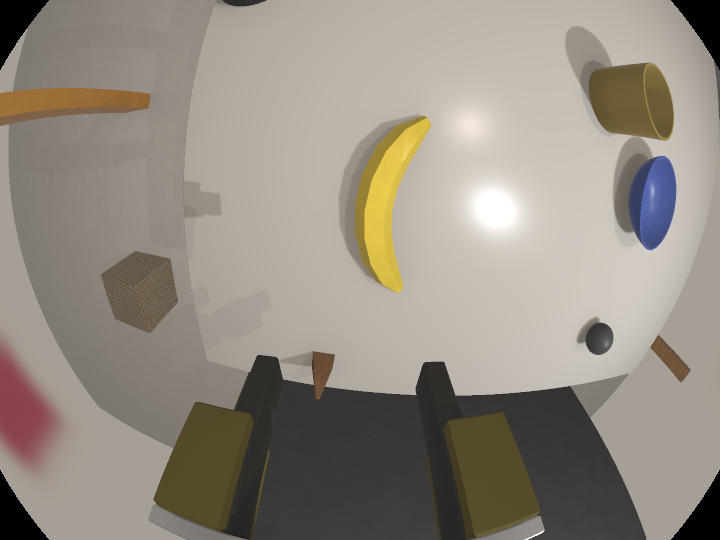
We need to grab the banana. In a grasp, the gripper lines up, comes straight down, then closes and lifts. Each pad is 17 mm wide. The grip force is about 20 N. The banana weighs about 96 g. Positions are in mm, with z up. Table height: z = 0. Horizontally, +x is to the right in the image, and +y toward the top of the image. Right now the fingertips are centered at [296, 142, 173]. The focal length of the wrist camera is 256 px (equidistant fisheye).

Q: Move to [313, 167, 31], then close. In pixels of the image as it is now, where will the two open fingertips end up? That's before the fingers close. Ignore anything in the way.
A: [342, 213] and [406, 216]

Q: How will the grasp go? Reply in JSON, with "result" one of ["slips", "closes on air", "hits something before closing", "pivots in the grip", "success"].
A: {"result": "closes on air"}

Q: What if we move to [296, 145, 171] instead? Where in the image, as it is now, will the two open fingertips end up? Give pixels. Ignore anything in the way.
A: [281, 360] and [418, 365]

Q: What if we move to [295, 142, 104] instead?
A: [307, 284] and [394, 287]
